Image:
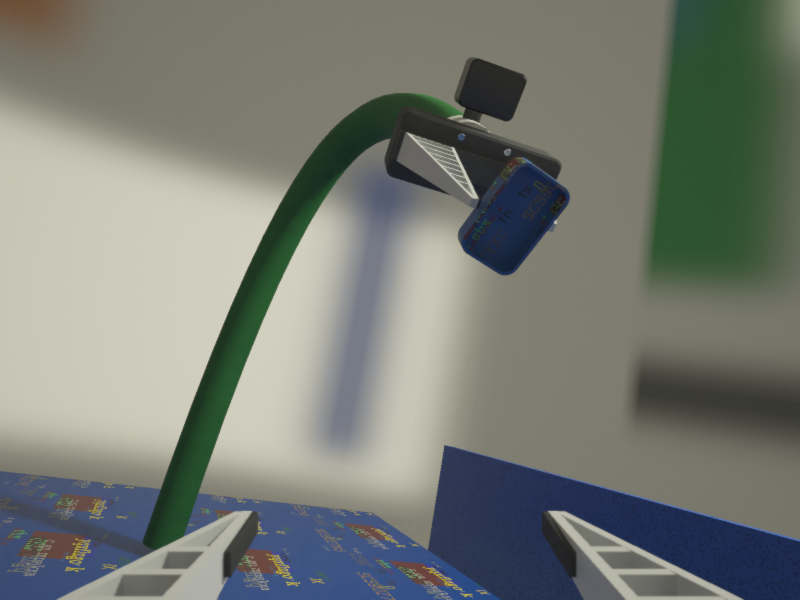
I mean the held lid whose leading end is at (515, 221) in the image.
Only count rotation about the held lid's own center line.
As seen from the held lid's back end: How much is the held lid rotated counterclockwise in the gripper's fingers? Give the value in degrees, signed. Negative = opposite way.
15.7
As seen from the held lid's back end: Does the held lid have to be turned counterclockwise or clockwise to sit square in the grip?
Clockwise
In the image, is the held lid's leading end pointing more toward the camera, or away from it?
Toward
